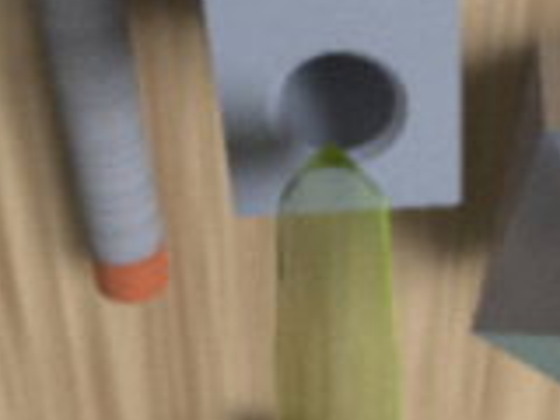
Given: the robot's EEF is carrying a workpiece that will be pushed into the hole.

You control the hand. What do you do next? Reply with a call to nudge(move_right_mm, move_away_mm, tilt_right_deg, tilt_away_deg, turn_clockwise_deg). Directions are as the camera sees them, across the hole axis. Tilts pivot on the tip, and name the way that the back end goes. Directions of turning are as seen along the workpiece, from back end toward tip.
nudge(1.2, -4.6, 0, 0, 0)
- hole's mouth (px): (337, 110)
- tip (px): (330, 154)
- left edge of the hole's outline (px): (278, 112)
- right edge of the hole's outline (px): (396, 107)
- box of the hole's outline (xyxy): [278, 59, 396, 158]
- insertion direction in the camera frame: [-0.03, -0.73, 0.69]
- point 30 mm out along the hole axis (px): (343, 254)
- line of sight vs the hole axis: 35°
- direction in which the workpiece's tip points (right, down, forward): [-0.02, -0.72, 0.69]
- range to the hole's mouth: 20.3 cm
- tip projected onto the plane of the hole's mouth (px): (330, 138)
